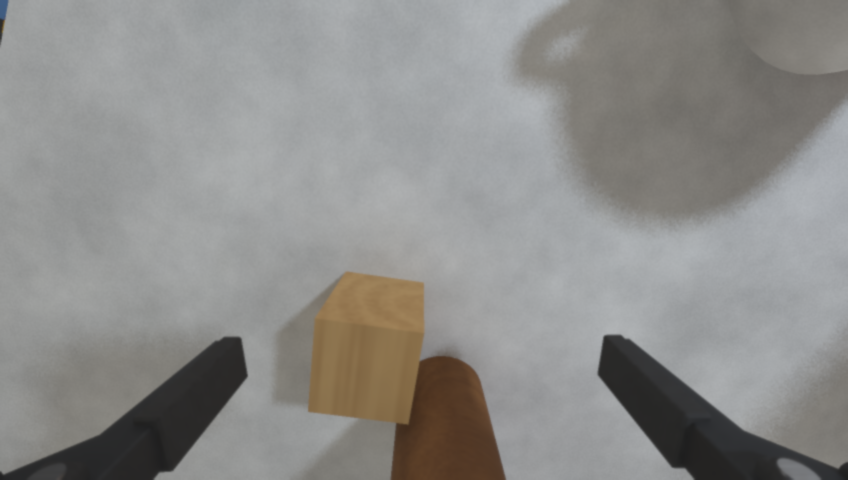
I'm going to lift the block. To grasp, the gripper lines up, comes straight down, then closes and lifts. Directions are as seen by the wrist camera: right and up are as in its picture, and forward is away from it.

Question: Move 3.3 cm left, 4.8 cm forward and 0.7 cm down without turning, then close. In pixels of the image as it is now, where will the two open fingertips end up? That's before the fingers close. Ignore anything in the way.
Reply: (232, 331) and (464, 330)

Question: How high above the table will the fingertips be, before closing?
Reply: 1.8 cm

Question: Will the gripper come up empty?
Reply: No.
